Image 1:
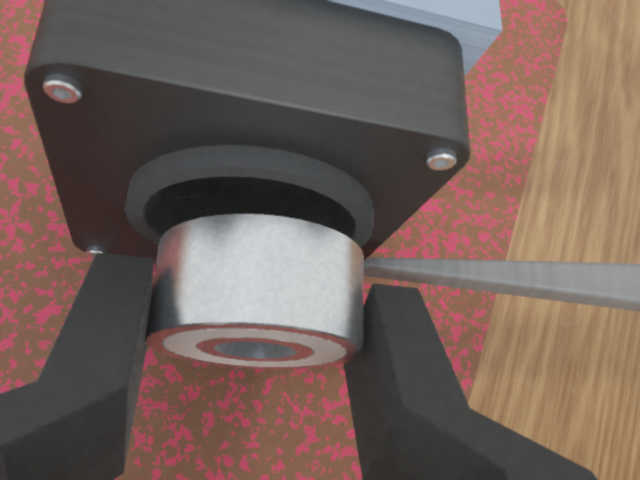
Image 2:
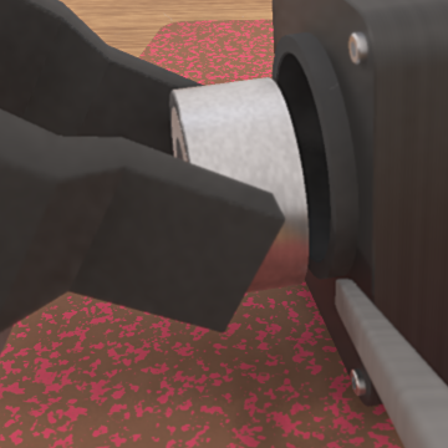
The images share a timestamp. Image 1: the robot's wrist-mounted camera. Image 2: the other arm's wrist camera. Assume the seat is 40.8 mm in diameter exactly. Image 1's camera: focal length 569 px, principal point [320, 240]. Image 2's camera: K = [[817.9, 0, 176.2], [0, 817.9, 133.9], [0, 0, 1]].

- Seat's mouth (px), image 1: [251, 227]
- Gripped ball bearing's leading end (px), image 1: [262, 257]
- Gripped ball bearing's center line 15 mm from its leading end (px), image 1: [257, 330]
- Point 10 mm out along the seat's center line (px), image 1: [247, 275]
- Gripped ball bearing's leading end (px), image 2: [280, 180]
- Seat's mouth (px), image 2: [299, 156]
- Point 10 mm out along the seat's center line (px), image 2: [249, 164]
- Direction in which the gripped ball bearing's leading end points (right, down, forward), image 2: [0.99, -0.14, 0.07]
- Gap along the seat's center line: 4.7 mm
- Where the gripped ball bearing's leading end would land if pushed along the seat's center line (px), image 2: [304, 177]
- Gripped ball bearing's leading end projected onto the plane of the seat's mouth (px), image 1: [264, 235]
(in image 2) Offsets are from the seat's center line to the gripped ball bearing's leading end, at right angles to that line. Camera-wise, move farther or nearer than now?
Farther
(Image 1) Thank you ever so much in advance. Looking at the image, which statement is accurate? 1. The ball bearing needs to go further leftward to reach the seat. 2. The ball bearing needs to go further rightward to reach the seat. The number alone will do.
1
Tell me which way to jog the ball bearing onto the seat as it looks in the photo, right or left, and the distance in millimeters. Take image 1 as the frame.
Left, 2.7 millimeters
